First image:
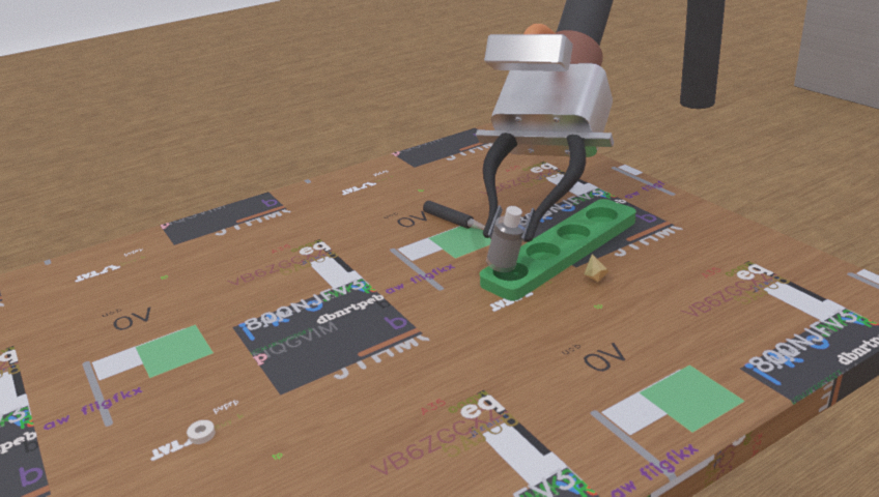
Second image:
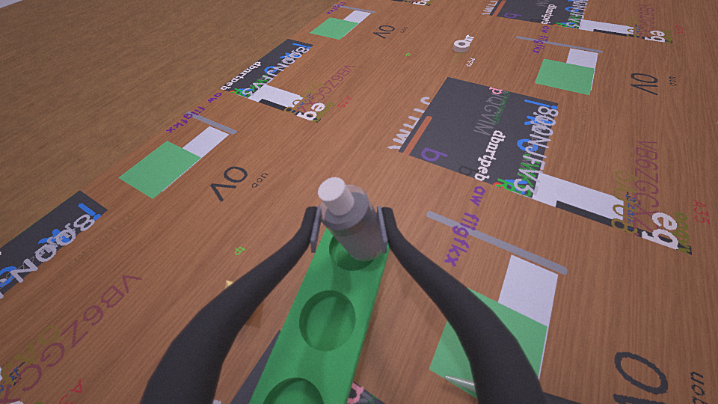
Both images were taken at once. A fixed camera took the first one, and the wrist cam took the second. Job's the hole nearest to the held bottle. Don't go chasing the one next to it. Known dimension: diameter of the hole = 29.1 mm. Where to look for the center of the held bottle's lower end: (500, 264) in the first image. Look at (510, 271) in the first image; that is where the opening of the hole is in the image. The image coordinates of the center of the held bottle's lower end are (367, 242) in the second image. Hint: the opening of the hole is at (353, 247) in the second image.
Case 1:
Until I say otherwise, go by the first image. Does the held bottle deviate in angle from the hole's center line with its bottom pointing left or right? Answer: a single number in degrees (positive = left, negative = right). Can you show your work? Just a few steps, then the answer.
Bottom at (500, 264)
50 mm back along its center line: (513, 214)
If it were straight, that would be at (498, 210)
The difference has a component of 14.7 px right
At about 1.29 px/mm, that's 14.7 / 1.29 = 11.4 mm
Its top leans asin(11.4 / 50) = 13° that way, so its bottom points left
=> 13

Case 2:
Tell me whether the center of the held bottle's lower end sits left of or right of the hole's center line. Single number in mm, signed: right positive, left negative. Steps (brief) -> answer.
Bottom at (500, 264), hole at (510, 271)
Gap along the axis ≈ 4.8 mm
Pushed straight in, it lands at (500, 269)
Its miss has a component of 9.9 px left
Scale that way ≈ 1.23 px/mm
Offset = 9.9 / 1.23 = 8.0 mm
=> -8.0

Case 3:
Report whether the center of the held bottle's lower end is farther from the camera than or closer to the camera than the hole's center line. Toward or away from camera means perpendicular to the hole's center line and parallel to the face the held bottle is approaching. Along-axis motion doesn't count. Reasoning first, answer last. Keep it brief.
The first image: bottom at (500, 264), hole at (510, 271)
The second image: bottom at (367, 242), hole at (353, 247)
Let g be the gap along the axis, d the offset away from the first image's camera, and s the offset to the right in the first image
s ≈ -8.1 mm
In the first image it looks 5.7 mm out along the axis: 0.85 g + 0.53 d = 5.7
In the second image it looks 1.0 mm out along the axis: 0.43 g - 0.88 d - 0.22 s = 1.0
Solving: g = 4.7 mm, d = 3.2 mm
=> Farther

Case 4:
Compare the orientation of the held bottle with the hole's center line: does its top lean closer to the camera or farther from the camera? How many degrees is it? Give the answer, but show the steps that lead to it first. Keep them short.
If it were straight, the held bottle would be seen about 58° from end-on
It's seen about 53° from end-on
Its top leans 58 - 53 = 5° closer to the camera, so its bottom points farther from the camera
=> Closer, 5°

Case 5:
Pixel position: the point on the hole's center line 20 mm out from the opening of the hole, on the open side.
(509, 250)

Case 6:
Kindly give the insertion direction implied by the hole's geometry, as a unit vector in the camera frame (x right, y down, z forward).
[0.07, 0.86, 0.50]

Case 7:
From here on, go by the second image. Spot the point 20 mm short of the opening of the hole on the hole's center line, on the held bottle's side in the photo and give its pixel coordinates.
(350, 230)

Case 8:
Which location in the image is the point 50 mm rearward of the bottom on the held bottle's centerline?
(334, 193)

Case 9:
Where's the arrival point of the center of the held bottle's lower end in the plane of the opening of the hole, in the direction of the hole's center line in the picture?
(367, 245)
